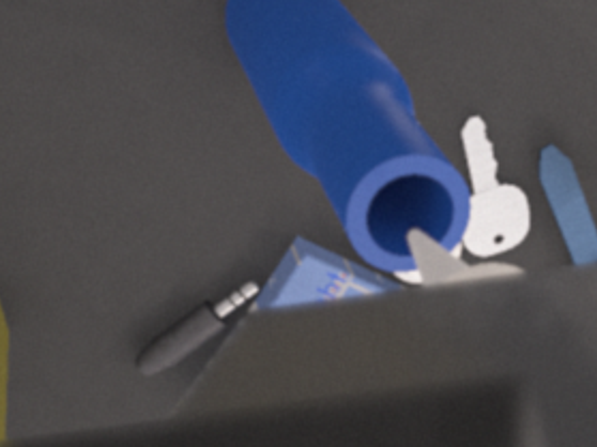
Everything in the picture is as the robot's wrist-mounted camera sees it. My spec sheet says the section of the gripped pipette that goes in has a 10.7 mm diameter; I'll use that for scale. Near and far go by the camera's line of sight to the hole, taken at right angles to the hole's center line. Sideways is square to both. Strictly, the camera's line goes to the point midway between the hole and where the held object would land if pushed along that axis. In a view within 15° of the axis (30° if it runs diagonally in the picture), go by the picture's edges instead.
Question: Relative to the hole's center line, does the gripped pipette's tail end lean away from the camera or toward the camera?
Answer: toward
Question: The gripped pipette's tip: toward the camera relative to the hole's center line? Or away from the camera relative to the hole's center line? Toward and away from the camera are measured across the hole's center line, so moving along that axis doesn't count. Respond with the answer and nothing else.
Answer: toward
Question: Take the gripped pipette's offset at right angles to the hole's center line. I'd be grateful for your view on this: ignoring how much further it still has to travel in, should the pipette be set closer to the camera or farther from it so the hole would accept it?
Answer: farther
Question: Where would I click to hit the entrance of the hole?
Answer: (411,216)
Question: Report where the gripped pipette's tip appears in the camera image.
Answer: (414,236)
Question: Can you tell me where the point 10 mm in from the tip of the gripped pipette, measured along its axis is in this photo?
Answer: (434,263)
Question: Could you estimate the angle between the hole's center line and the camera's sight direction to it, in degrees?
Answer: 32°
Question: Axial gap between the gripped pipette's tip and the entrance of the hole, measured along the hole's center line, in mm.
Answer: 10.5 mm
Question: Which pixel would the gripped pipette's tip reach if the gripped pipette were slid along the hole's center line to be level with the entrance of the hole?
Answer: (394,204)
